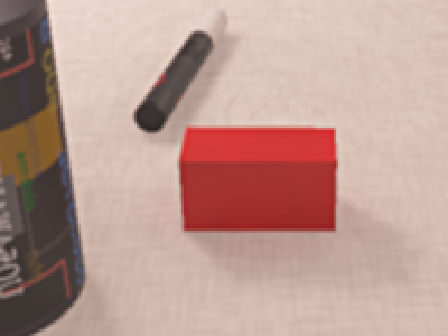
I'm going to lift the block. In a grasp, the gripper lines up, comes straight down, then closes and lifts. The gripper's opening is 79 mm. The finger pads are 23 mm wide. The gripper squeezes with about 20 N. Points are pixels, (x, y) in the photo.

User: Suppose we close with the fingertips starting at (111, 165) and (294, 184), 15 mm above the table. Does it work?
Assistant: No
